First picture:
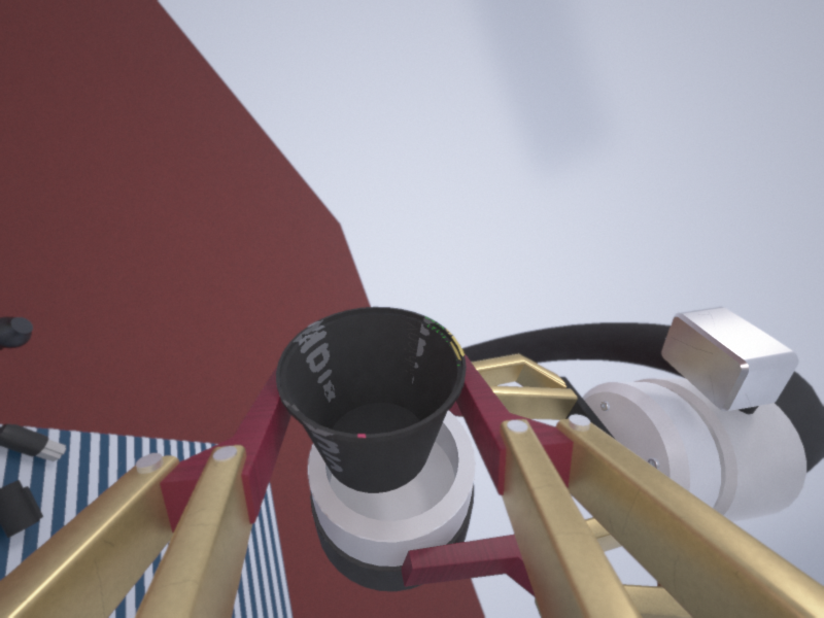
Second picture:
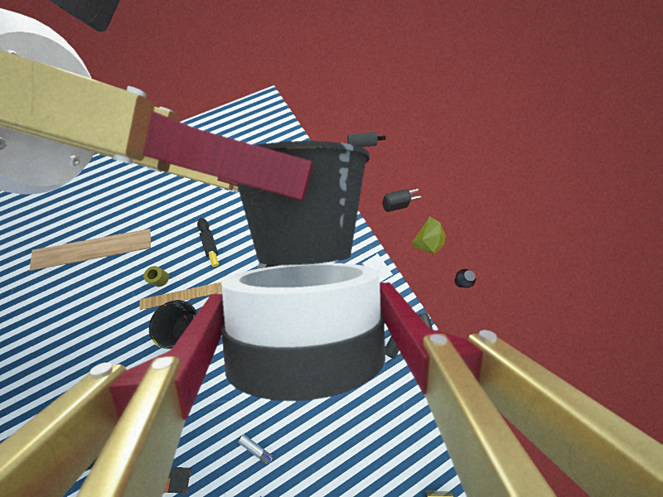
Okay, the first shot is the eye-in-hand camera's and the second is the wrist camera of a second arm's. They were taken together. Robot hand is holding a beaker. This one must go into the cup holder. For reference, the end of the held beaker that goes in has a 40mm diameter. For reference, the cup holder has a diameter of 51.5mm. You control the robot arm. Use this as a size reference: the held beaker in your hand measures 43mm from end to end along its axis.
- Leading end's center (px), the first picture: (377, 442)
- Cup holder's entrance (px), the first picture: (392, 453)
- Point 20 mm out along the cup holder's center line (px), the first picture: (391, 419)
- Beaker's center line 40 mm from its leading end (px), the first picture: (373, 365)
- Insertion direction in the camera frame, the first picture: [-0.02, 0.82, 0.57]
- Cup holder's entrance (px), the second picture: (302, 274)
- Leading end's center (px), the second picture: (305, 258)
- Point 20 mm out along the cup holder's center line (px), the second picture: (299, 226)
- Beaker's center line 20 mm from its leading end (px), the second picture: (302, 212)
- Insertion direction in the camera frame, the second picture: [0.05, 0.99, 0.09]
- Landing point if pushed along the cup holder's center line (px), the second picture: (305, 272)
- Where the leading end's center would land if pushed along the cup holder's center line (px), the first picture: (378, 452)
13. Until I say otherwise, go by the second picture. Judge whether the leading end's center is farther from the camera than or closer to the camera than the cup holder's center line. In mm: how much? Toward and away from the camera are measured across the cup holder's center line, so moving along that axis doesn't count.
Farther, 5.3 mm
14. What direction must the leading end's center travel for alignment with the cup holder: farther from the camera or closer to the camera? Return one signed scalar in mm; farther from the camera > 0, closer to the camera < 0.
-5.3
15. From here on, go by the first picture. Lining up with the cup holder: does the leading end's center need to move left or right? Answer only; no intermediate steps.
Right
